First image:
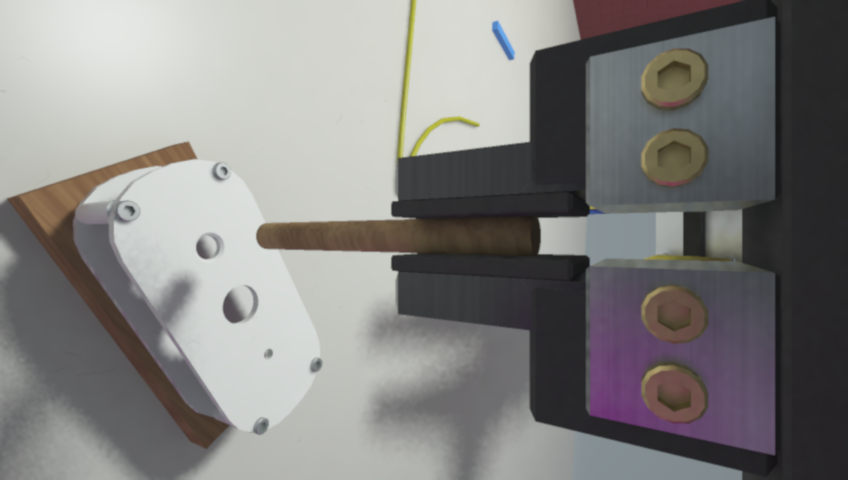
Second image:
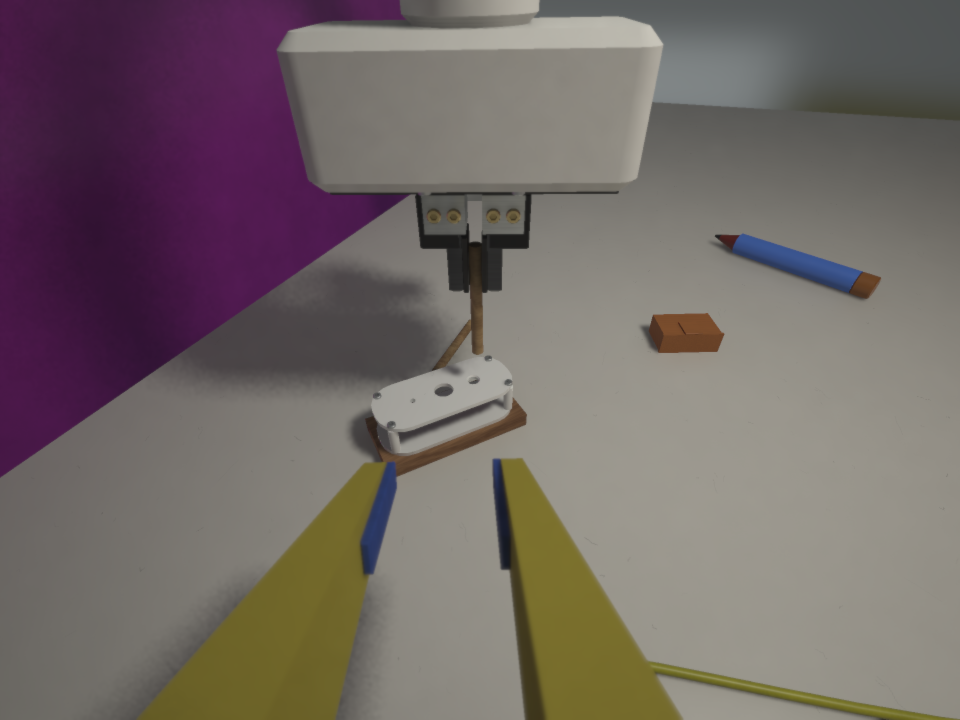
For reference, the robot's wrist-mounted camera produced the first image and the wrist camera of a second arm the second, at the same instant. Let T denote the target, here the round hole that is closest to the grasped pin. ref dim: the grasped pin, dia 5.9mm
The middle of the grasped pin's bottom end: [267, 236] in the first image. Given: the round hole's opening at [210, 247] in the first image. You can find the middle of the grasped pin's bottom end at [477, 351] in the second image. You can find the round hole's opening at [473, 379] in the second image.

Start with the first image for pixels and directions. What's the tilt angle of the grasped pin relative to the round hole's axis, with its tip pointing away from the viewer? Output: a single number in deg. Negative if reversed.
0.0
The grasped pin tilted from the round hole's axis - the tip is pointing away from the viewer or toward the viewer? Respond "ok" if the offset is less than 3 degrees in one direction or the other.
ok
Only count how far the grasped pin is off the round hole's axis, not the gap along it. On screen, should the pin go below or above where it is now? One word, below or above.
below
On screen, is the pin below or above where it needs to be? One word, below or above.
above
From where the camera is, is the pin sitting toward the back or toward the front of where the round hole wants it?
back
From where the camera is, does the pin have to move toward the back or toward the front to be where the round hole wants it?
front
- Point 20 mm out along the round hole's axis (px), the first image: [262, 248]
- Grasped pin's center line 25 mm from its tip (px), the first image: [353, 236]
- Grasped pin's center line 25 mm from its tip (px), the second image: [476, 310]
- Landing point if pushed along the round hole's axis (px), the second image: [478, 380]
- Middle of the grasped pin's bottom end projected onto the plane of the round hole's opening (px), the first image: [213, 236]
